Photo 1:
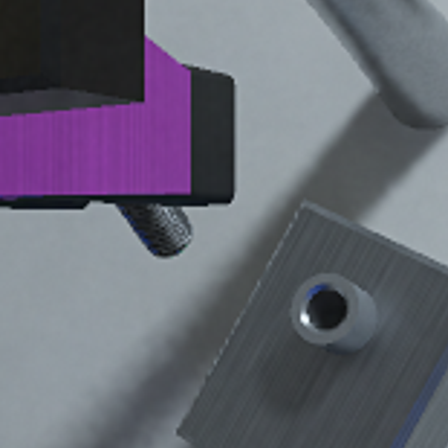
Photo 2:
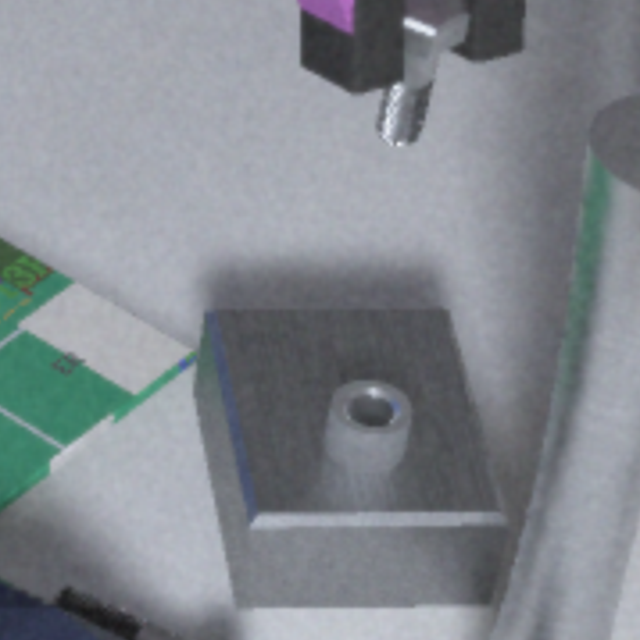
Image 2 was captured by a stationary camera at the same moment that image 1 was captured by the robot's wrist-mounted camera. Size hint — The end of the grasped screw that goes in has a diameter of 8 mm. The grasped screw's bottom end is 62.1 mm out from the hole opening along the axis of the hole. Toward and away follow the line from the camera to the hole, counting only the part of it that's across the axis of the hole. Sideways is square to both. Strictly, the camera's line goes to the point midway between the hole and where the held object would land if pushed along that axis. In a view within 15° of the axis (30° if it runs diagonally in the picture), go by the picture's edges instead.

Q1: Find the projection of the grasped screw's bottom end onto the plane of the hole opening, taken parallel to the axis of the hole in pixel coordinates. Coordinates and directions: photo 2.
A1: [347, 397]
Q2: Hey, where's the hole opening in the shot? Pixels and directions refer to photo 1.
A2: [324, 308]
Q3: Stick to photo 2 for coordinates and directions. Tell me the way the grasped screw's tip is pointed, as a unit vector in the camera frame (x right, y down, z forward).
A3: [0.03, 0.53, 0.85]
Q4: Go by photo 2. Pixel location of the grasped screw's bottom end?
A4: [398, 128]
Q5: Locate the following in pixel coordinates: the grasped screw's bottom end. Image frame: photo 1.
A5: [169, 236]
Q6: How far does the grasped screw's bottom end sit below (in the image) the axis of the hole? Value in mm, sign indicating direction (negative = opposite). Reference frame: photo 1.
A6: 2.5
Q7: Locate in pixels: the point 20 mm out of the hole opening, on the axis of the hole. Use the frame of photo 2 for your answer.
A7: [388, 324]
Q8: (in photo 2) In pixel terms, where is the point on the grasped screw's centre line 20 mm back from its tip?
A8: [415, 57]
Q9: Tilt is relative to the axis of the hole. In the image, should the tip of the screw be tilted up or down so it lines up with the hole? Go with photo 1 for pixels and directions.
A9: up
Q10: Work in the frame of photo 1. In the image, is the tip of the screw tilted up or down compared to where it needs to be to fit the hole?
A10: down
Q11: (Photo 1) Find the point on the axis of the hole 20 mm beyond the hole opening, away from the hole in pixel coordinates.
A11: [280, 282]
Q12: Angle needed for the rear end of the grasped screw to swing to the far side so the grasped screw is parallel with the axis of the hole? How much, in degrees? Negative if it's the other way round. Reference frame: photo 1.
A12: 3
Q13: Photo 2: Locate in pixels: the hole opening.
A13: [371, 407]
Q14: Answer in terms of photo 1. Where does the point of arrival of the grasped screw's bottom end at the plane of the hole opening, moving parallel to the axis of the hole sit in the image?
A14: [333, 328]
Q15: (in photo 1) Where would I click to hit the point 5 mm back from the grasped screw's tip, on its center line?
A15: [158, 220]
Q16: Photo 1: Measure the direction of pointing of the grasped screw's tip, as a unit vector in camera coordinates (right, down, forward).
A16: [0.36, 0.49, 0.80]
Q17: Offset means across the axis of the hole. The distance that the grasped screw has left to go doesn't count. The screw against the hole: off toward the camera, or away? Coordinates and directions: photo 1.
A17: toward the camera
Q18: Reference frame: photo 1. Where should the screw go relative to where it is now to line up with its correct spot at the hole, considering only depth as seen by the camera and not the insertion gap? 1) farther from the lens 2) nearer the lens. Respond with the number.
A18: 1
